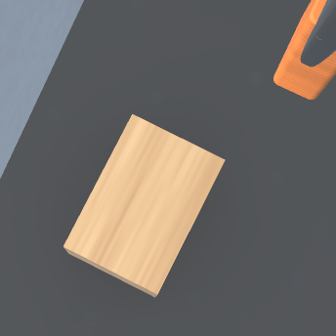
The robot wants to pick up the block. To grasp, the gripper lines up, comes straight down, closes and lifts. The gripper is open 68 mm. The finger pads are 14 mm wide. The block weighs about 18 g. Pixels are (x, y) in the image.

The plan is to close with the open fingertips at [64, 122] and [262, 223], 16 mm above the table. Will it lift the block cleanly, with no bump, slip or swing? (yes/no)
yes
